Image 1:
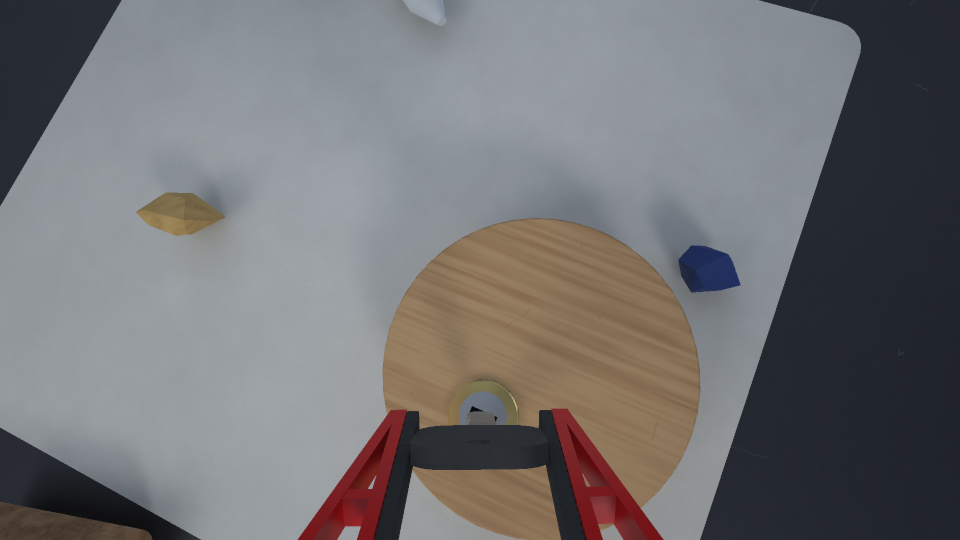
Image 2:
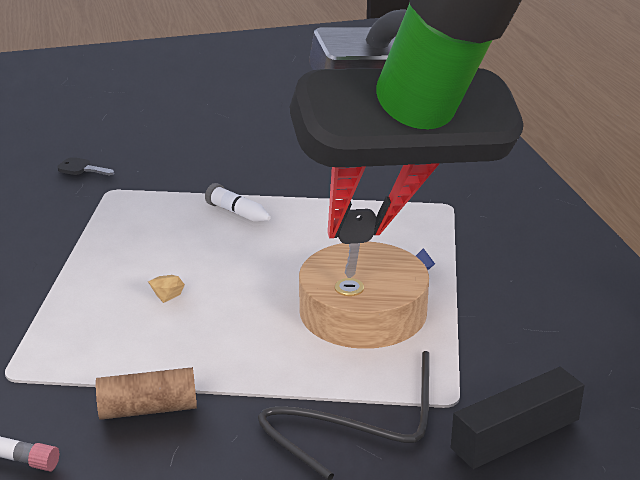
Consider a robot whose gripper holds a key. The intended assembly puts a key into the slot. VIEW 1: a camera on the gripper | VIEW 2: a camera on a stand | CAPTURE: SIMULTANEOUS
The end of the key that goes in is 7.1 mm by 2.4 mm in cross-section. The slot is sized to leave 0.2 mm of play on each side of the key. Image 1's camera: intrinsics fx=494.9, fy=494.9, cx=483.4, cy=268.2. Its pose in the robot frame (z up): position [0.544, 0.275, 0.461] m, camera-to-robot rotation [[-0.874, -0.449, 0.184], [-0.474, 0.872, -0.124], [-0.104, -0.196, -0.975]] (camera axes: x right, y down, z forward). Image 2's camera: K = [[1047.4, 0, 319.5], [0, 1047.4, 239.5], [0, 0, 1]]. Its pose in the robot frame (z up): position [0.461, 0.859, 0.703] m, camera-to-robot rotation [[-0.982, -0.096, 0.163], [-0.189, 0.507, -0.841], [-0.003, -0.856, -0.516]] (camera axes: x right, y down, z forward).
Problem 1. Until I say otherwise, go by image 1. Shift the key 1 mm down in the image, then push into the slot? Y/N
No. Tilt the key's back end 7 degrees left and 2 degrees up in the image, pivoting on its leading end. Turn it 23 degrees clockwise, as seen from its back end. Then make that move, and slide it straight in.

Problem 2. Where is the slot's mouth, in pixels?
x=482, y=416

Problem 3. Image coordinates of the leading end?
x=479, y=416

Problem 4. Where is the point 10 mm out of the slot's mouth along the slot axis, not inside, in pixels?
x=478, y=420

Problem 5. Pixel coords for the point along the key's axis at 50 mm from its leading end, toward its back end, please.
x=479, y=458

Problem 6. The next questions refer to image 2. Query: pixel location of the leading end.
x=348, y=277

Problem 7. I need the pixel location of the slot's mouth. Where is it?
x=349, y=285

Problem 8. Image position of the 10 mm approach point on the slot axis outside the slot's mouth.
x=349, y=273

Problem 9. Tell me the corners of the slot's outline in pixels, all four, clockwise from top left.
x=343, y=284, x=355, y=284, x=355, y=287, x=343, y=286

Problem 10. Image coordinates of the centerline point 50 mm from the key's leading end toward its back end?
x=359, y=210

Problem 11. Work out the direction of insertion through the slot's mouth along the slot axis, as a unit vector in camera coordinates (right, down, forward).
[0.00, 0.86, 0.52]

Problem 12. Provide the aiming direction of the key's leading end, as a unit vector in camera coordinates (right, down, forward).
[-0.12, 0.85, 0.51]

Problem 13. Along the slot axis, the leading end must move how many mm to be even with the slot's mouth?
7 mm

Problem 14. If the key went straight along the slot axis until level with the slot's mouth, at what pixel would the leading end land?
x=348, y=285

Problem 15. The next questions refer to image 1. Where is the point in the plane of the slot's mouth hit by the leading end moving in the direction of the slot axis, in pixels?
x=481, y=413

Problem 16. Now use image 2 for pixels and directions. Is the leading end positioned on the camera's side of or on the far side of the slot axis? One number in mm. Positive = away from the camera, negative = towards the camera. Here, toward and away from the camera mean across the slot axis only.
1
